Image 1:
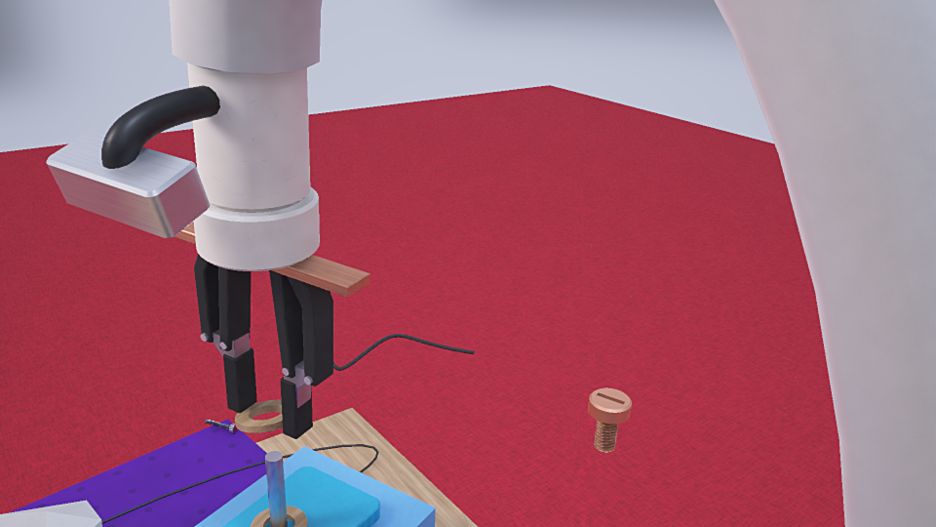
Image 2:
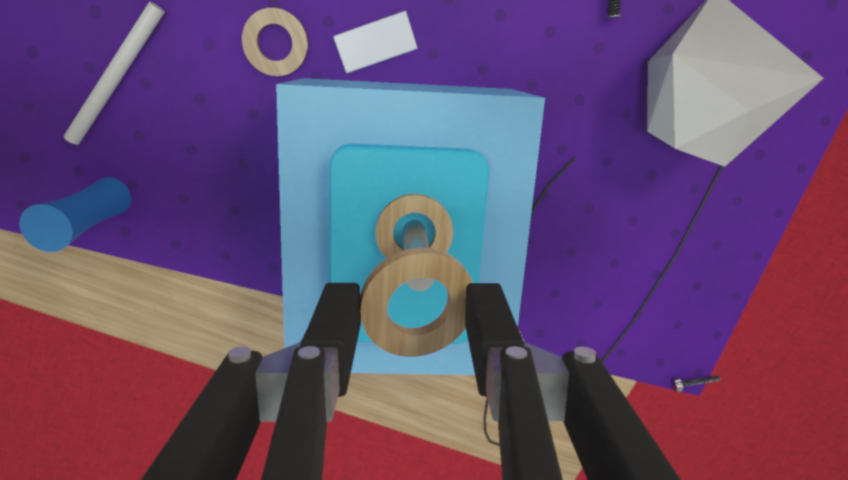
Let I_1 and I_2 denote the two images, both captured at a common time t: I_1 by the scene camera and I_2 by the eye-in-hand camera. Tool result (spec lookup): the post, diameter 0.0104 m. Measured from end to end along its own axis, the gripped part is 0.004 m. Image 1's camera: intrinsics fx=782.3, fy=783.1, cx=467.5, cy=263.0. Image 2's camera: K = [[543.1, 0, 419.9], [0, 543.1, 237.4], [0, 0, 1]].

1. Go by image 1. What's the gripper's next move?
Swing the gripped part's rear end 4 degrees right and 11 degrees toward the camera, pivoting on its leading end. Move the gripped part 5.8 mm away from the camera. Then slide it straight on.
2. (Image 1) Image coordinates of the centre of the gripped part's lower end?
x=267, y=419
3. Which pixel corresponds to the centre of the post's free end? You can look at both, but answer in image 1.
x=273, y=456
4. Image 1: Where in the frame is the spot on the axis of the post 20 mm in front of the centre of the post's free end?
x=271, y=428
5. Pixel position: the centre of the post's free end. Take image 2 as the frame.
x=420, y=278
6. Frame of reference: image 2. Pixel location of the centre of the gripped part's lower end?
x=416, y=300
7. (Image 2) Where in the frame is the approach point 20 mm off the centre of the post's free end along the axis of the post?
x=423, y=301
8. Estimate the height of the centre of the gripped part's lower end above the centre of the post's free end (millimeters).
31.0 mm
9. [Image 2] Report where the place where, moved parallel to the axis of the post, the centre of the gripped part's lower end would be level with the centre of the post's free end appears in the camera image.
x=412, y=263
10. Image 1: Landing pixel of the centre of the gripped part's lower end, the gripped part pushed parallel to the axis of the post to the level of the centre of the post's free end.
x=270, y=462
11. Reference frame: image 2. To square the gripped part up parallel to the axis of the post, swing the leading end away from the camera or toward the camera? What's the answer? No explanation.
away
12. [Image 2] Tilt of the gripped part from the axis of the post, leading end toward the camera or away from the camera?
toward
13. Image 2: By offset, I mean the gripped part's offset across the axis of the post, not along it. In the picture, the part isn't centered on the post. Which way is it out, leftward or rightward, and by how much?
Leftward, 2.0 mm
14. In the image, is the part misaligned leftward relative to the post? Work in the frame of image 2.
Yes
